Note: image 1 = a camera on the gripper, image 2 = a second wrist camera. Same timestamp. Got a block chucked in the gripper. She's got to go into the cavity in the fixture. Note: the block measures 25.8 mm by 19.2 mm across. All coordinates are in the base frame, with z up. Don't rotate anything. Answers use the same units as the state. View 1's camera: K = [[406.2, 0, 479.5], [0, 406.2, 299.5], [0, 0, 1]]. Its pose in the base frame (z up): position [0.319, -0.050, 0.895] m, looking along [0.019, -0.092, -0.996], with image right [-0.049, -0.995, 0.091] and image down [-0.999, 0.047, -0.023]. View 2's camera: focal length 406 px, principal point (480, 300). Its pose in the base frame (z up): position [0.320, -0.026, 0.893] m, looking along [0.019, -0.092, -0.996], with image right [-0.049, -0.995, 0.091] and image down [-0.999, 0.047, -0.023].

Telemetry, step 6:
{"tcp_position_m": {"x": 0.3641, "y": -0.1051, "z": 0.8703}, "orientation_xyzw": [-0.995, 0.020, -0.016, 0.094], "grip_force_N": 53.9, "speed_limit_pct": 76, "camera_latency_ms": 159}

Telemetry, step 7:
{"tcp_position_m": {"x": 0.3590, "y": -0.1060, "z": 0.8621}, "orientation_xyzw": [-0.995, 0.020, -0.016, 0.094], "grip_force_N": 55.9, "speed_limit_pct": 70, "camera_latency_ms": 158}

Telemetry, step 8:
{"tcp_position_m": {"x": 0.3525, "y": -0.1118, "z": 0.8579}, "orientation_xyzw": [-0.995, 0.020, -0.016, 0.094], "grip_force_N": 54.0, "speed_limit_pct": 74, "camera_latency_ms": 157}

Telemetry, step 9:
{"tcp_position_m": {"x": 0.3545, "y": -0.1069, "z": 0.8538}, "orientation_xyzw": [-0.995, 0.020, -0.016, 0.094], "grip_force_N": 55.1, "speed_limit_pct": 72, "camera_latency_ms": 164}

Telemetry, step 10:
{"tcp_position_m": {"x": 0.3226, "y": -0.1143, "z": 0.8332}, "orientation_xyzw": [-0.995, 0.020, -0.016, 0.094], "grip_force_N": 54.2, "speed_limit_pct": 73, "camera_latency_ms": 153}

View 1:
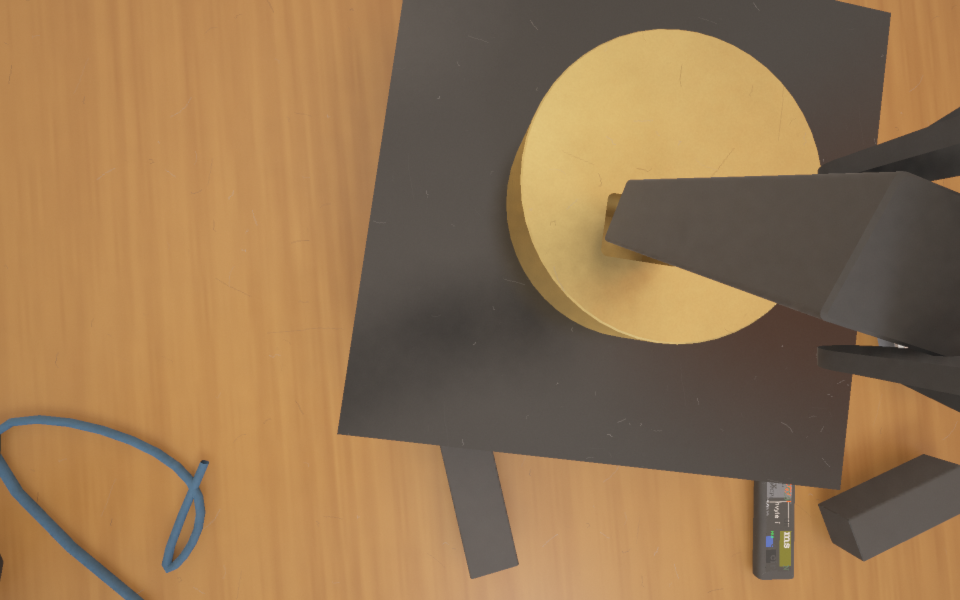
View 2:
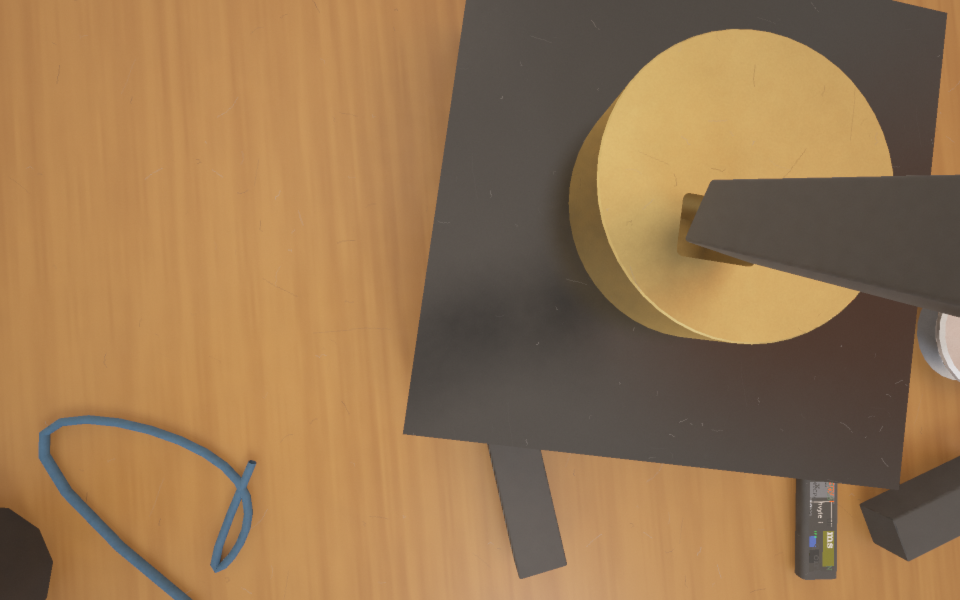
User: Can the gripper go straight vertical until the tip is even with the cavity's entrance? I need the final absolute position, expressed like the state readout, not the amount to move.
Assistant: {"x": 0.3226, "y": -0.1143, "z": 0.8236}
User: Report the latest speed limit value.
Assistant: 73%
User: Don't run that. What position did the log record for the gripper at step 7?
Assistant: {"x": 0.3590, "y": -0.1060, "z": 0.8621}
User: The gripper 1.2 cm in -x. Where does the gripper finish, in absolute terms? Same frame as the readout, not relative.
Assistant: {"x": 0.3106, "y": -0.1143, "z": 0.8332}
